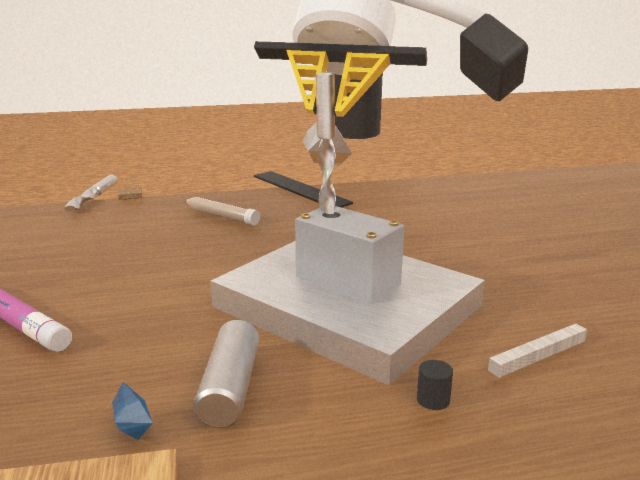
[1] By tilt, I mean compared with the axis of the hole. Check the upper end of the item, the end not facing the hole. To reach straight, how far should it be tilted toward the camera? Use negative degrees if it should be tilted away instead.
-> 4°
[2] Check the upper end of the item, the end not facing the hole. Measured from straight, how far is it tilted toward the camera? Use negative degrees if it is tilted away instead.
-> -4°
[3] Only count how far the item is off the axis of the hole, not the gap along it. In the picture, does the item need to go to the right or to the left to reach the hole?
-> It needs to go to the right.
